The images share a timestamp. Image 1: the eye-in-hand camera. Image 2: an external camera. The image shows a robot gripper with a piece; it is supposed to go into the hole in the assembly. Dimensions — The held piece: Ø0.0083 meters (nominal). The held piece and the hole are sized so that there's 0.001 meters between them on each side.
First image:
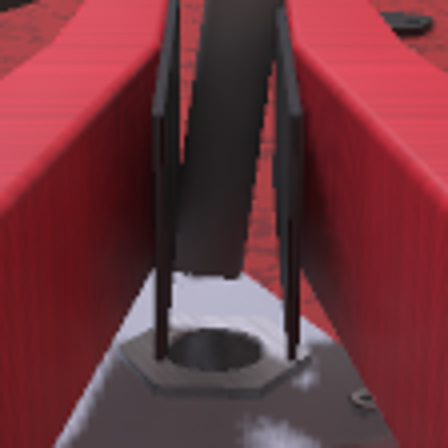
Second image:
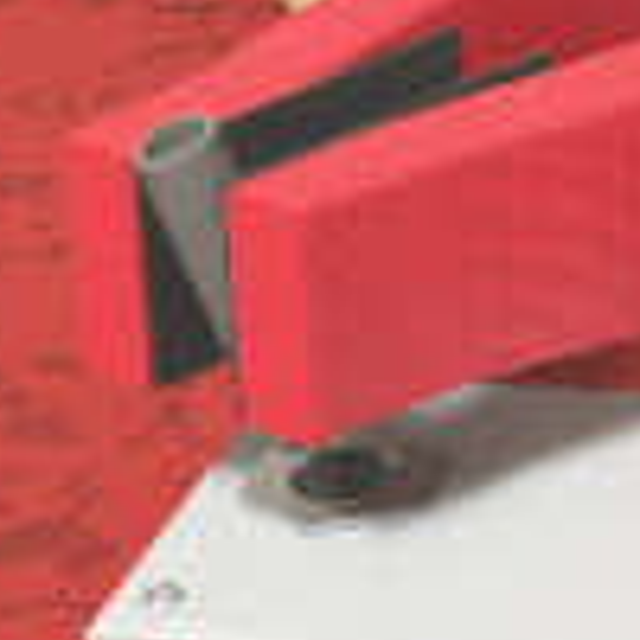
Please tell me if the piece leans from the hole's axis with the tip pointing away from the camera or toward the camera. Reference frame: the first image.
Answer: toward
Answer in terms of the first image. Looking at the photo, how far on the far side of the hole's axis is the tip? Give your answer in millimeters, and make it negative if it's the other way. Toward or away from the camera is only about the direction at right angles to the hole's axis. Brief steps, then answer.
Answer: The first image: tip at (203, 271), hole at (214, 349)
The second image: tip at (312, 425), hole at (343, 474)
Let g be the gap along the axis, d the offset away from the first image's camera, and s the offset to the right in the first image
s ≈ -1.1 mm
In the first image it looks 8.1 mm out along the axis: 0.91 g + 0.41 d = 8.1
In the second image it looks -2.2 mm across the axis (right is positive): -0.74 d - 0.67 s = -2.2
Solving: g = 7.1 mm, d = 4.0 mm
Answer: 4.0
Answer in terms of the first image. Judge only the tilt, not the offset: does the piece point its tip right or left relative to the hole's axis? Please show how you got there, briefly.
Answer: Tip at (203, 271)
20 mm back along its center line: (230, 87)
If it were straight, that would be at (203, 91)
The difference has a component of 27.6 px right
At about 9.43 px/mm, that's 27.6 / 9.43 = 2.9 mm
Its upper end leans asin(2.9 / 20) = 8° that way, so its tip points left
Answer: left
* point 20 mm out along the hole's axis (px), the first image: (214, 167)
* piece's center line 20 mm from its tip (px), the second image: (226, 247)
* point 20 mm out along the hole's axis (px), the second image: (318, 277)
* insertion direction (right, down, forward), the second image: [0.13, 0.93, 0.34]
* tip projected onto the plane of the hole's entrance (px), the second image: (321, 494)
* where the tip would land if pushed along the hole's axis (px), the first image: (203, 333)
